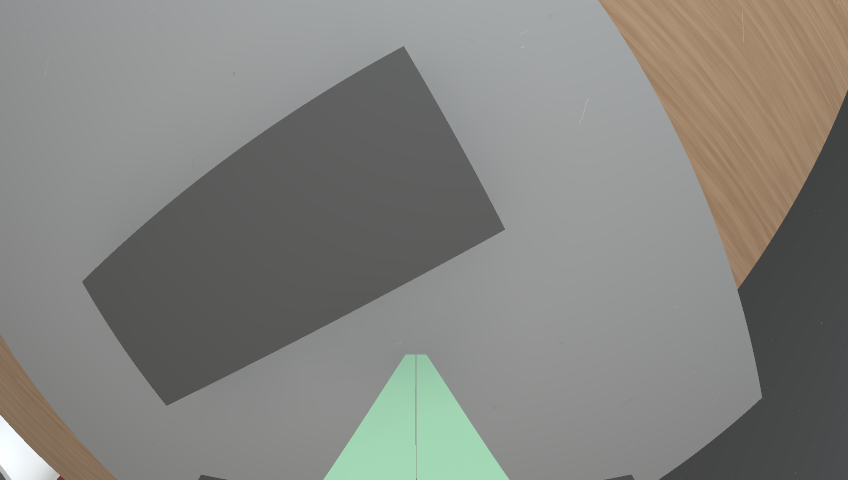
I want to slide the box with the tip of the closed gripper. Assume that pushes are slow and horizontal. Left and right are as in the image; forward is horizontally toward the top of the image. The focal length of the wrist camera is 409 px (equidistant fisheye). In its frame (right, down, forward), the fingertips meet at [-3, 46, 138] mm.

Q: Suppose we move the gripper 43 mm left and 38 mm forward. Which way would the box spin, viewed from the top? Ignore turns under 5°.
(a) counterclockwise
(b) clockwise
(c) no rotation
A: c

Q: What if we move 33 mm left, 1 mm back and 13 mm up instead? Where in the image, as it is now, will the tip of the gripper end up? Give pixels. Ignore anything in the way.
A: [316, 395]
